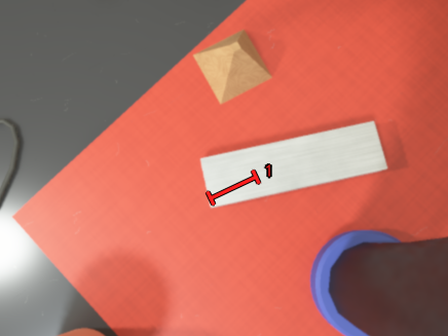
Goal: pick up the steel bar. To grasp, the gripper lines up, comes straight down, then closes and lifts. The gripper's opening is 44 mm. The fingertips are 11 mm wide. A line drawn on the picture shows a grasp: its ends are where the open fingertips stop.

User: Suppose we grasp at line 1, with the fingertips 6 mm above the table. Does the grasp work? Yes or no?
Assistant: No
